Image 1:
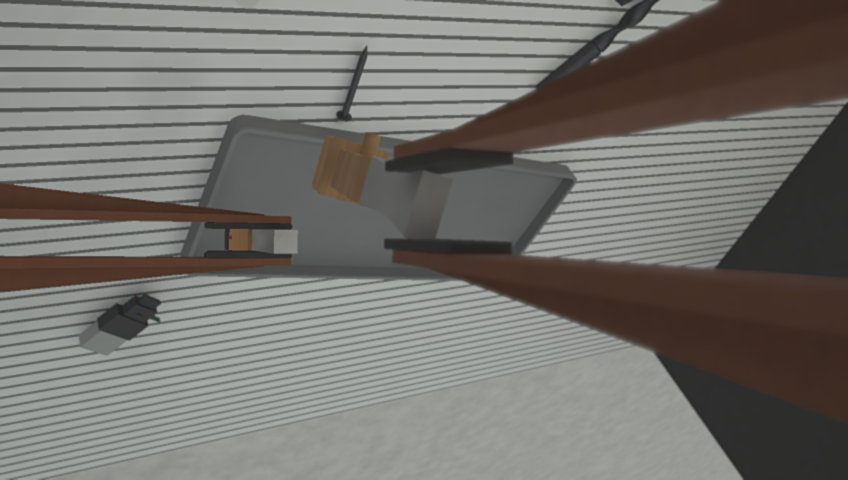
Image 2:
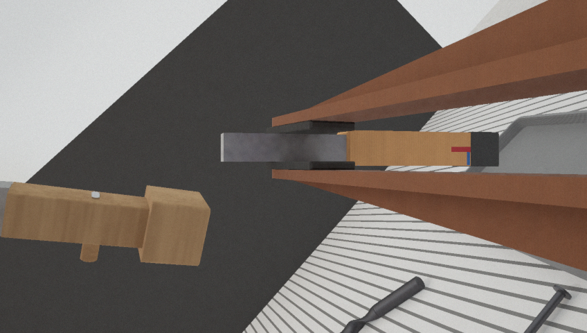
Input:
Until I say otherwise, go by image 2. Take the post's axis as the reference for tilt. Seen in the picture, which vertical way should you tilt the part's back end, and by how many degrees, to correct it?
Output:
Down, 8°

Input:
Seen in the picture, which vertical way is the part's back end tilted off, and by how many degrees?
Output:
Up, 8°

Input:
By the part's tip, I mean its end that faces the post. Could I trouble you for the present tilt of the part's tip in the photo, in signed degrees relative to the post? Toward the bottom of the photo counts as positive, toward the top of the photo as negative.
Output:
+8°

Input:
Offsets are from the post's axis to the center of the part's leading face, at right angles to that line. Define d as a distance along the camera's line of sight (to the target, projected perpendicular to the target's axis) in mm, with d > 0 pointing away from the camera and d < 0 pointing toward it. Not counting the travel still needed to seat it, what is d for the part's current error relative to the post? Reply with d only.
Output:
16.7

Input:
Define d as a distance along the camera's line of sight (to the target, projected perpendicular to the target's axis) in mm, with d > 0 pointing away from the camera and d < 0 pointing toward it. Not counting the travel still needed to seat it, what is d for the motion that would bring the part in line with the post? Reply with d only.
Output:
-16.7

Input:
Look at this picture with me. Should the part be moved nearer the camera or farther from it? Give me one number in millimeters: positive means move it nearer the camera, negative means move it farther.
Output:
+16.7 mm

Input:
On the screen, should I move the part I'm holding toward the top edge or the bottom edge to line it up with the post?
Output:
top

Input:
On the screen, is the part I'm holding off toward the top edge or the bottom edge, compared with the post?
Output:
bottom

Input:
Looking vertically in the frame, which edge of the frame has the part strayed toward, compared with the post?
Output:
The bottom edge

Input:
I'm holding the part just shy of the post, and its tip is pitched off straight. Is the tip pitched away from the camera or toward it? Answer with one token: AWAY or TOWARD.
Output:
AWAY

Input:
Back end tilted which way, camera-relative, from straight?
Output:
Toward the camera.
